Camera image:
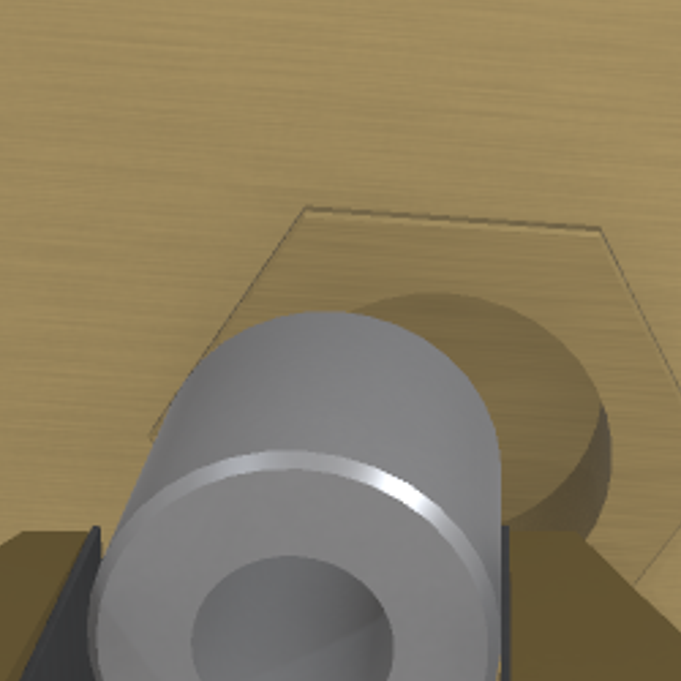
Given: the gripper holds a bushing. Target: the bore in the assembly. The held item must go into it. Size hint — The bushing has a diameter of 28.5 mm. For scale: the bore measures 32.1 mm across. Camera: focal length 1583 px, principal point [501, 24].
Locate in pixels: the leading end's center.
[329, 471]

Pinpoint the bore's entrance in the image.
[435, 458]

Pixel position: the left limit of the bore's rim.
[259, 434]

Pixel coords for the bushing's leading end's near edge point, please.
[351, 313]

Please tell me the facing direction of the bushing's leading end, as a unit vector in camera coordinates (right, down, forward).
[0.00, -0.23, 0.97]

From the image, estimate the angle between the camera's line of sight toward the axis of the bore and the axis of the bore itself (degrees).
28

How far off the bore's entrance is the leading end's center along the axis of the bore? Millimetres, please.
10.9 mm

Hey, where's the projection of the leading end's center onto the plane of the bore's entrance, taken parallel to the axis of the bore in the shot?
[342, 410]

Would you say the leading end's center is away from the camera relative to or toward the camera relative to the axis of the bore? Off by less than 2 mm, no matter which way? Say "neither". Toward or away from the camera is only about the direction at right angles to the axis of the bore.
toward

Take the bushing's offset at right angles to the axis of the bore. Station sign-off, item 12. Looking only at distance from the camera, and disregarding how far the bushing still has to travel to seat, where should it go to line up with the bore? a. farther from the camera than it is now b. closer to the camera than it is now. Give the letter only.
a

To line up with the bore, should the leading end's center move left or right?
right

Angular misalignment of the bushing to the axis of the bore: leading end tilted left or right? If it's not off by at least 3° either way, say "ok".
ok
